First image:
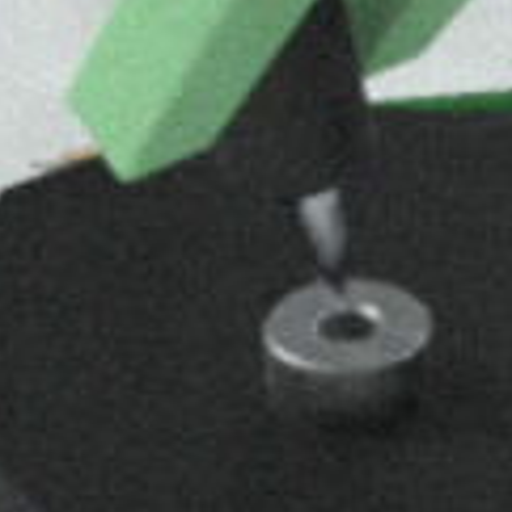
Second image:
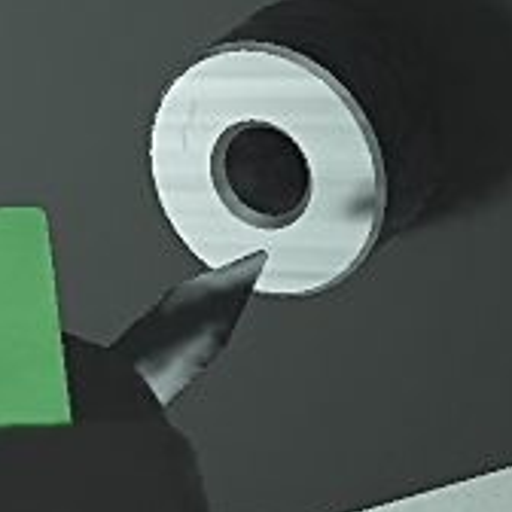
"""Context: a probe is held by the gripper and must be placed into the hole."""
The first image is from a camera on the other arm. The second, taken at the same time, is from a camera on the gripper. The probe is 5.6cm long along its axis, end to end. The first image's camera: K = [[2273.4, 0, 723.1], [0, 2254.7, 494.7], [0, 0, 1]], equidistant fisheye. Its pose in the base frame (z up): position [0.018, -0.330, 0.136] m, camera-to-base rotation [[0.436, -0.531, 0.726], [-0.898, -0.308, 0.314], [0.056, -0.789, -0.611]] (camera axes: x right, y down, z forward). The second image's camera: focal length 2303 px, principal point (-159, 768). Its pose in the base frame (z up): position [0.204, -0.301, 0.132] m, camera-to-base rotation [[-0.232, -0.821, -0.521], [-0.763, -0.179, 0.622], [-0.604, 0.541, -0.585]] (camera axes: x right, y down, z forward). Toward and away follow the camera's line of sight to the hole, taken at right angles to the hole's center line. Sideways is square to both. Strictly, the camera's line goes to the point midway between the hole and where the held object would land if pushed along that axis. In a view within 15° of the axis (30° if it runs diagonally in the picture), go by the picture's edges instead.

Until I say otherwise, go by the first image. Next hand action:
Swing the probe's tail end 10 degrees to the right and 4 degrees further from the camera, pivoting on its tip. Move the probe 3.6 mm further from the camera. Then push it straight in.
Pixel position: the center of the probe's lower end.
(342, 309)
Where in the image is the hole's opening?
(347, 322)
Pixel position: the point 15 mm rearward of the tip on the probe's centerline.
(304, 171)
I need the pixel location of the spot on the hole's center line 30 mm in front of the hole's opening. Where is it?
(335, 23)
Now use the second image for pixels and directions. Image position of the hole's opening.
(260, 175)
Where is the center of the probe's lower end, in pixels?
(263, 254)
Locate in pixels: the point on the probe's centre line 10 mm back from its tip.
(159, 355)
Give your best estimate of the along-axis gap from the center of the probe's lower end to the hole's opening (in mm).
3.6
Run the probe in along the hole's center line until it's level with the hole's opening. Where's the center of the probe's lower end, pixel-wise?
(295, 228)
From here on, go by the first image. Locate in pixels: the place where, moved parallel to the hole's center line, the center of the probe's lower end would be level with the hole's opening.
(344, 344)
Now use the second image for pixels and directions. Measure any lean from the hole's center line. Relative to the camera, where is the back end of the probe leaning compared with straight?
Away from the camera
